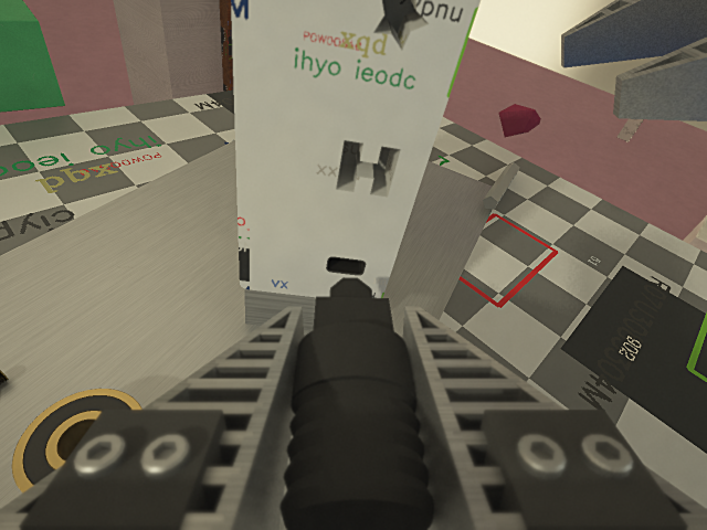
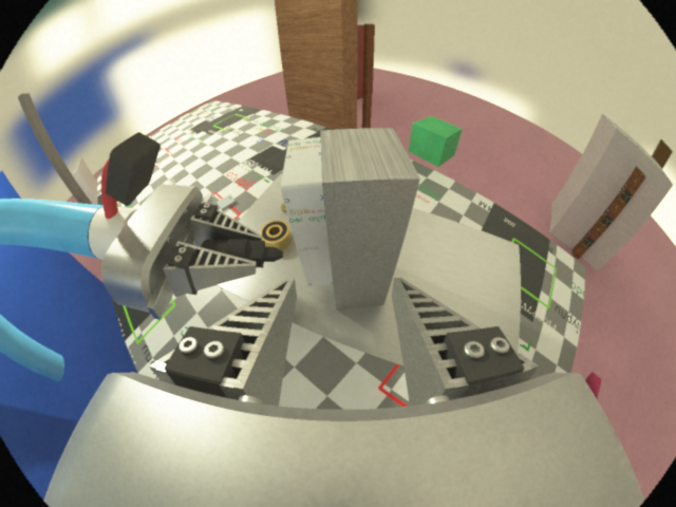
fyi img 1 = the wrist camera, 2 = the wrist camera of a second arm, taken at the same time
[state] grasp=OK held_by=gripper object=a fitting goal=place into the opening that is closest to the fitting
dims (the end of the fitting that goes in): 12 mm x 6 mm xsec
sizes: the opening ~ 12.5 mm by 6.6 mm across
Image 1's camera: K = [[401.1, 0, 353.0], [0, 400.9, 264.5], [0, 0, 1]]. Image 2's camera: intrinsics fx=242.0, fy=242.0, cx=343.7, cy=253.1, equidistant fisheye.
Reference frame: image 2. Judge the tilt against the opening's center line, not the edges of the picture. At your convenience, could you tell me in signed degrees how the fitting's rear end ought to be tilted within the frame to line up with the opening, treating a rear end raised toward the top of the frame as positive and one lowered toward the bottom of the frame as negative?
-6°
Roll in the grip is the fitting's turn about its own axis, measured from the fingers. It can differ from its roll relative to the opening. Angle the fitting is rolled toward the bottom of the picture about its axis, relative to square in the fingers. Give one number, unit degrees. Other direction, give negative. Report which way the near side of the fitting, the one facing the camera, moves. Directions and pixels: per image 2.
+3
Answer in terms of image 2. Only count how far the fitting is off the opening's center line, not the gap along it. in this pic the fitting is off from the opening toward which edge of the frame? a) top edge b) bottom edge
a
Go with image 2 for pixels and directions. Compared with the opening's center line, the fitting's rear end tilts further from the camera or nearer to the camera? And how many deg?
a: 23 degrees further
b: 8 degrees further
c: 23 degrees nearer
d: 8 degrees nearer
d
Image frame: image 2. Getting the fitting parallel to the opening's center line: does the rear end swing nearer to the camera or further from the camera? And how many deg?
Further, 8 degrees
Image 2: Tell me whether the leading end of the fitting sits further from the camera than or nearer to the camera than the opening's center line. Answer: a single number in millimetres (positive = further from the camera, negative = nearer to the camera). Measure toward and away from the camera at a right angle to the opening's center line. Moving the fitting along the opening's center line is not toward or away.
-8
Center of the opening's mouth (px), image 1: [345, 266]
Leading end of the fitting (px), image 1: [350, 281]
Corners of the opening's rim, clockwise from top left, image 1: [329, 257], [365, 261], [361, 275], [326, 270]
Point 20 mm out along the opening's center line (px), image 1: [345, 310]
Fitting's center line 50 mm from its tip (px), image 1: [355, 426]
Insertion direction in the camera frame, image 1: [0.00, -0.68, 0.73]
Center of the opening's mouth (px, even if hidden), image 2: [305, 259]
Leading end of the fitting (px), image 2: [283, 254]
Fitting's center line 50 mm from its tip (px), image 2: [222, 252]
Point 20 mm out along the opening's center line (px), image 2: [281, 261]
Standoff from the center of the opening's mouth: 16 mm
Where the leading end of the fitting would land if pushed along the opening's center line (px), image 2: [303, 252]
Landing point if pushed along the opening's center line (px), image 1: [350, 245]
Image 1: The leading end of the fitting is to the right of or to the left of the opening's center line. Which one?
Right
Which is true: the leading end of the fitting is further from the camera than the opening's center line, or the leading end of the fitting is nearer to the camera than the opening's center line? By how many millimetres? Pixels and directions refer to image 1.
Nearer, 9 mm
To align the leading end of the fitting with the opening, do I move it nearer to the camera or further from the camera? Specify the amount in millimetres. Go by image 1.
Further, 9 mm
